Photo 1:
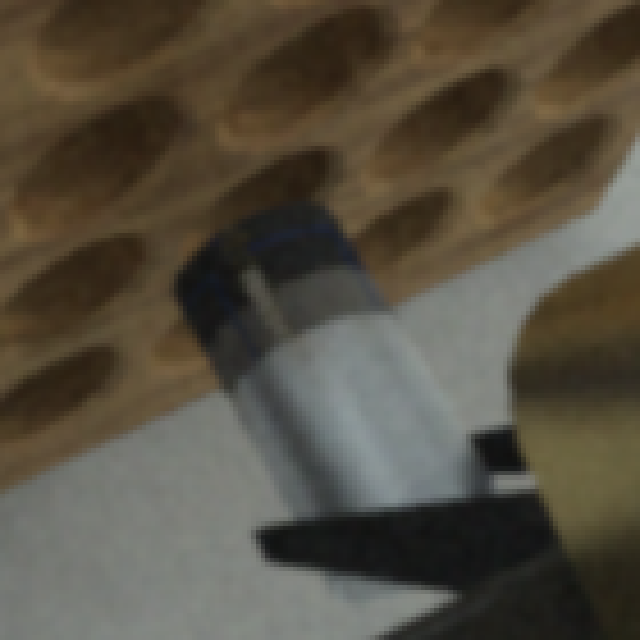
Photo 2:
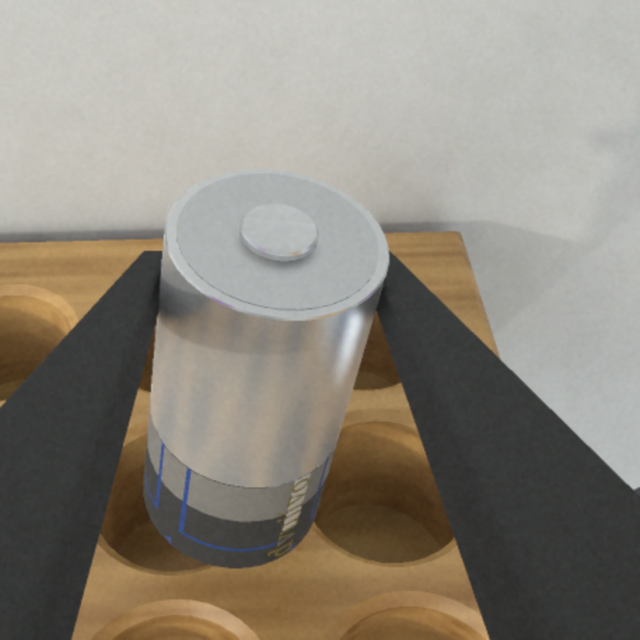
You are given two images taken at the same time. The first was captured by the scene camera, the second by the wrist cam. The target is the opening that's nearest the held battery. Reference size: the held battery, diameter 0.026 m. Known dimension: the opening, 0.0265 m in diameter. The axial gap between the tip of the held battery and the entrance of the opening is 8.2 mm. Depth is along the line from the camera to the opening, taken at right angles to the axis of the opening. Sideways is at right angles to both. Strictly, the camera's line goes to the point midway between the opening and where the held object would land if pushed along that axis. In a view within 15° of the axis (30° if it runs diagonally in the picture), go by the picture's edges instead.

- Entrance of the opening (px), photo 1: (263, 212)
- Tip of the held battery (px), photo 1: (252, 254)
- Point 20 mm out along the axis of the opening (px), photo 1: (340, 315)
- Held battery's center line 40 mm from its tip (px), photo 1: (386, 492)
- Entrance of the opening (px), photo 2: (176, 488)
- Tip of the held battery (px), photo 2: (231, 489)
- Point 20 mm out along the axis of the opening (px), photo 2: (169, 408)
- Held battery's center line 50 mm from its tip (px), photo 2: (278, 235)
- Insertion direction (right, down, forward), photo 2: [0.00, 0.76, 0.65]
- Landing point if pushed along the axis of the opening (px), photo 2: (231, 520)
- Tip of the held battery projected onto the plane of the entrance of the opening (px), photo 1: (221, 212)
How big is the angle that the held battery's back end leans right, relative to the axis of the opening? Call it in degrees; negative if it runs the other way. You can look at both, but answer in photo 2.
7
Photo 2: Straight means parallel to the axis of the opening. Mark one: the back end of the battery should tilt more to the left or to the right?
left
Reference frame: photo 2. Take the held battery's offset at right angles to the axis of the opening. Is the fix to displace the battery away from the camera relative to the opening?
Yes
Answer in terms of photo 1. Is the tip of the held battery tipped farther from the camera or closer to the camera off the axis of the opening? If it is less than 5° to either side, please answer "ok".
ok
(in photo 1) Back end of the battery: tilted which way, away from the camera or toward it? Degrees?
Toward the camera, 4°
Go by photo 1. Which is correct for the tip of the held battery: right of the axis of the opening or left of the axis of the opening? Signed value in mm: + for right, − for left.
-4.9
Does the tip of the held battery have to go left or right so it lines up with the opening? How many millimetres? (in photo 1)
Right, 4.9 mm
